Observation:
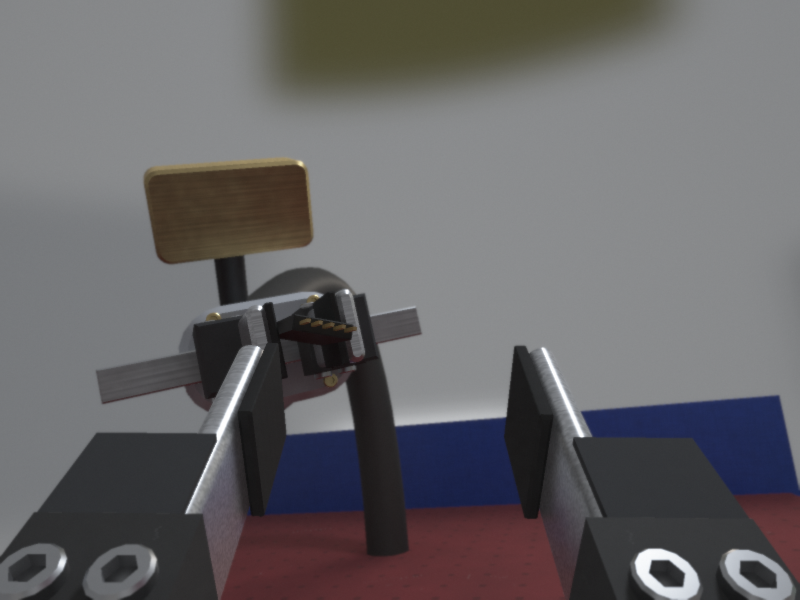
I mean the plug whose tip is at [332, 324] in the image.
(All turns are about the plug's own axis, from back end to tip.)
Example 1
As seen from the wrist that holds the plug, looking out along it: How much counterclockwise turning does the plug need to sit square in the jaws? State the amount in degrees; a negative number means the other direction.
-20
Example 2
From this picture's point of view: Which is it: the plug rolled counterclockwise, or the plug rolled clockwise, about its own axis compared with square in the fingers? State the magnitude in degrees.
clockwise, 20 degrees
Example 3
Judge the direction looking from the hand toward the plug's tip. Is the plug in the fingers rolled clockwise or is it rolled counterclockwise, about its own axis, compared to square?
counterclockwise
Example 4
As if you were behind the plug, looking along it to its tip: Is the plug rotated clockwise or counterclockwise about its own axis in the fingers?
counterclockwise
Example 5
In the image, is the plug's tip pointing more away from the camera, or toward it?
toward
